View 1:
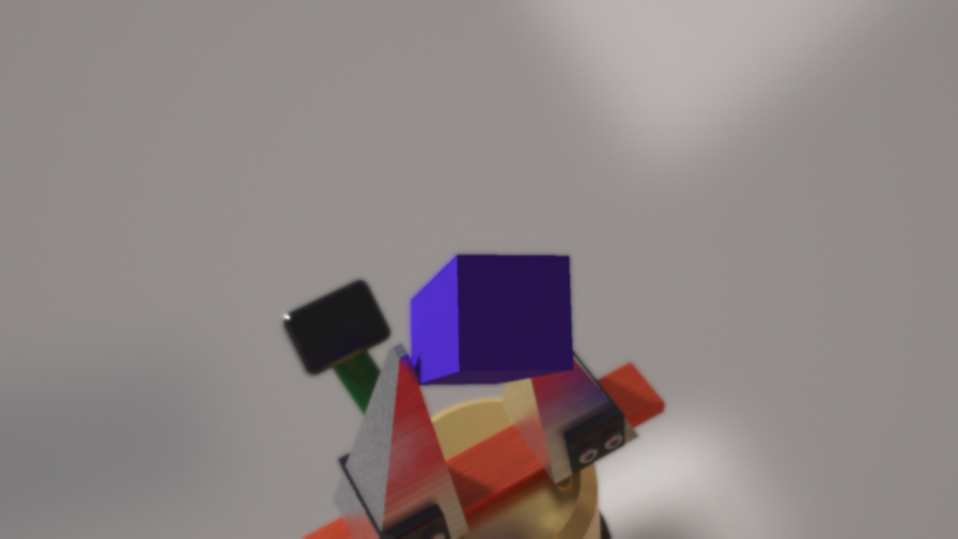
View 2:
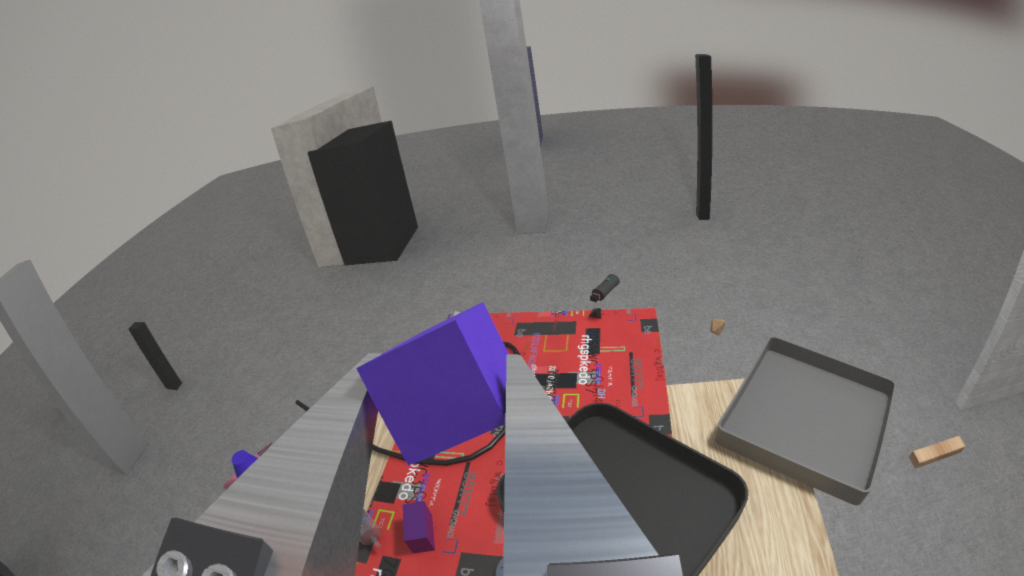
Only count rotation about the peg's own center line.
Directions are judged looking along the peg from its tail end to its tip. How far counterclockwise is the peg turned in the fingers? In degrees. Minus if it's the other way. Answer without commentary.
26.1
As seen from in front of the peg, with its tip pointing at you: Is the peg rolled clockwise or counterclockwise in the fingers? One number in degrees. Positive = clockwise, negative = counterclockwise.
26.1
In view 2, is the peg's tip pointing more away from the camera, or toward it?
Away
